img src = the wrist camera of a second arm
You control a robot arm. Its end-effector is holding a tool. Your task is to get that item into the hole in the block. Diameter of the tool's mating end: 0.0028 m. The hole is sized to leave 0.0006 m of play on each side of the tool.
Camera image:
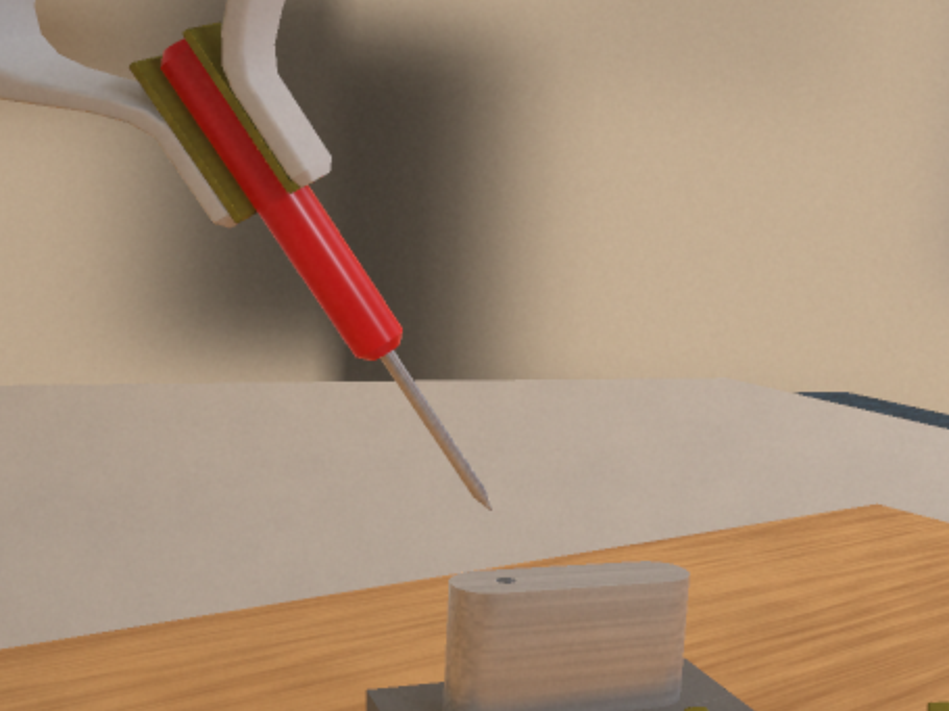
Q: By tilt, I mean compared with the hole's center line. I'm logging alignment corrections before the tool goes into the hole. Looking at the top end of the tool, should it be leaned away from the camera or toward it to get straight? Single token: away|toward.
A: away

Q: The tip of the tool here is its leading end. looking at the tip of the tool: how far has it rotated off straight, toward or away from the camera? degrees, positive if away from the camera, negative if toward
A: +5°
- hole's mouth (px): (506, 580)
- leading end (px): (491, 510)
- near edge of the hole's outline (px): (506, 583)
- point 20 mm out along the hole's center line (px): (511, 479)
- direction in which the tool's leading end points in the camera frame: [0.46, 0.82, 0.33]
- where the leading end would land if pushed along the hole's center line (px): (487, 579)
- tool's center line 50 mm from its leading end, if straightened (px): (505, 247)
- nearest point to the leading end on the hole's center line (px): (510, 511)
